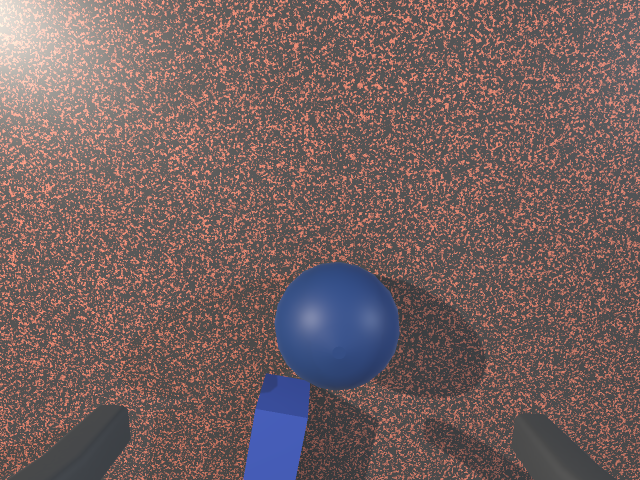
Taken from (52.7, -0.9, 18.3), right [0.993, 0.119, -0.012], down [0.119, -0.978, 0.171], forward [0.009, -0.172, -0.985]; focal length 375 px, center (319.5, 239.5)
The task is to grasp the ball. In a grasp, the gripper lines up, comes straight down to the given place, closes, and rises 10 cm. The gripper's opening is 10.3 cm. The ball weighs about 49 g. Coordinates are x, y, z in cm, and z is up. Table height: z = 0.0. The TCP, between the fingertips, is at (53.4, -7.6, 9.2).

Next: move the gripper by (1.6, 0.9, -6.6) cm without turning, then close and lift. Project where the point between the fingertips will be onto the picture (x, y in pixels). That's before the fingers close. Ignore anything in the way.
(360, 314)

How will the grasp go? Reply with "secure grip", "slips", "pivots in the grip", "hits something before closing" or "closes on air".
secure grip

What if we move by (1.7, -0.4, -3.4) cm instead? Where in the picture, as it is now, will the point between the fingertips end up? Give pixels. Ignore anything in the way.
(366, 382)
